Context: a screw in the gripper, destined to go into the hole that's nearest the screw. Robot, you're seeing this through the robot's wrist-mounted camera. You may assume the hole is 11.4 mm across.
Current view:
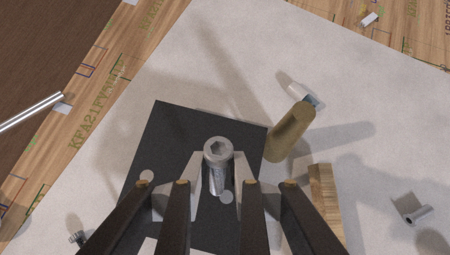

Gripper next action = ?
Swing the screw's top 2.5° right and 9.9° toward the bottom of the picture, pivoting on its tip. Move the screw 9.4 mm right. Then slide it straight in.
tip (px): [216, 189]
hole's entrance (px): [226, 196]
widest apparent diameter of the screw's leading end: 14 px
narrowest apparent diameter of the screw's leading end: 13 px
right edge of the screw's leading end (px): [223, 189]
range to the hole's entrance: 23.4 cm
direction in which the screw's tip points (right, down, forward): [-0.04, 0.53, 0.85]
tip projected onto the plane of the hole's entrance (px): [214, 196]
